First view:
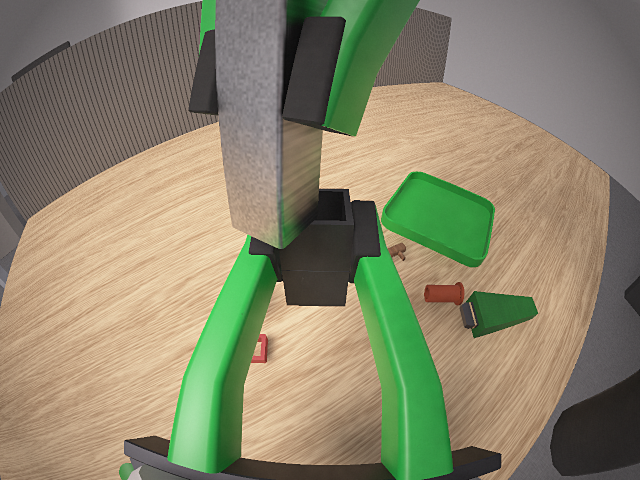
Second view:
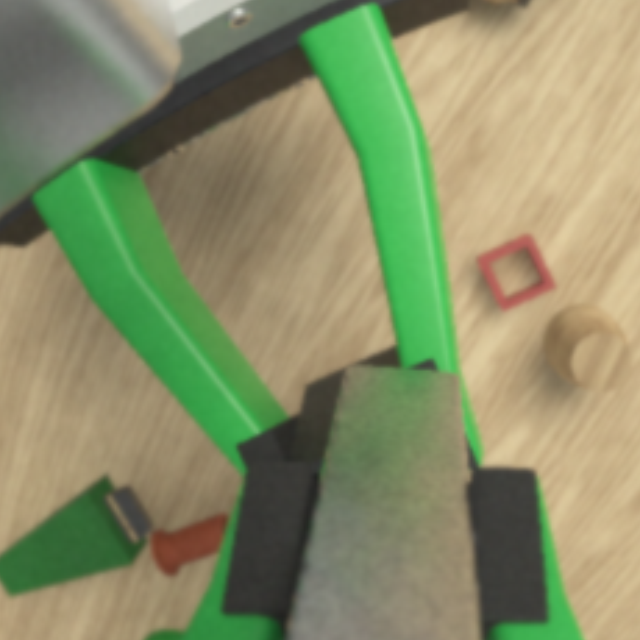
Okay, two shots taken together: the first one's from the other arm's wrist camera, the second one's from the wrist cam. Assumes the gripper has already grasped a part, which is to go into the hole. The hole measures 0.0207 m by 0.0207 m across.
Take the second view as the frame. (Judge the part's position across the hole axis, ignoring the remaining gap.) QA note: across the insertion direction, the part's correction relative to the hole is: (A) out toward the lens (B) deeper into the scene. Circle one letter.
B

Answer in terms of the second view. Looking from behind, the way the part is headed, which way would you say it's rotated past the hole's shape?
Clockwise.

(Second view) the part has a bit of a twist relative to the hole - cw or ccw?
cw

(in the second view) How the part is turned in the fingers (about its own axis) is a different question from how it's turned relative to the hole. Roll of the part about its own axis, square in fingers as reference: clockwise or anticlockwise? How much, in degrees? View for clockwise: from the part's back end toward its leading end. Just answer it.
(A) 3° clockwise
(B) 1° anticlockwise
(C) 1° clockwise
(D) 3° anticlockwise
A

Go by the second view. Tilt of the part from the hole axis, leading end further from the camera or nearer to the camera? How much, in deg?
1° nearer

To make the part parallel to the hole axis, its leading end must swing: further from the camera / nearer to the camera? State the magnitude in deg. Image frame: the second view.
1° further

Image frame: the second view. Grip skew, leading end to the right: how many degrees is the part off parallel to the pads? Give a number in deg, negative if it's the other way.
0

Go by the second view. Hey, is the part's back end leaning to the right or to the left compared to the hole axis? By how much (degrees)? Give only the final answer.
3° left

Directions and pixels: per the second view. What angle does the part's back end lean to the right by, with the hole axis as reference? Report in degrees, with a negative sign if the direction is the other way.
-3
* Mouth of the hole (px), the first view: (316, 204)
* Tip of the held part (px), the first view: (275, 220)
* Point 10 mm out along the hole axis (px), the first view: (315, 179)
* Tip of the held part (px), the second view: (399, 419)
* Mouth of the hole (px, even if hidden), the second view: (374, 499)
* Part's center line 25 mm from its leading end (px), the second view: (393, 495)
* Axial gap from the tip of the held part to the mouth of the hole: 3 mm
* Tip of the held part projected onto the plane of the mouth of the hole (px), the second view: (398, 411)
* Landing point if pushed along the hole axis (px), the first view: (276, 228)

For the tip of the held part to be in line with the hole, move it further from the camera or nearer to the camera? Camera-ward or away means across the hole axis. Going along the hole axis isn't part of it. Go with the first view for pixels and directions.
Further

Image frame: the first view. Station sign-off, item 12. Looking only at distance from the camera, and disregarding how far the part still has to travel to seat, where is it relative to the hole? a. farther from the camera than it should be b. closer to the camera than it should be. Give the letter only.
b

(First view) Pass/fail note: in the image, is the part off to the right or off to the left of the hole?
Off to the left
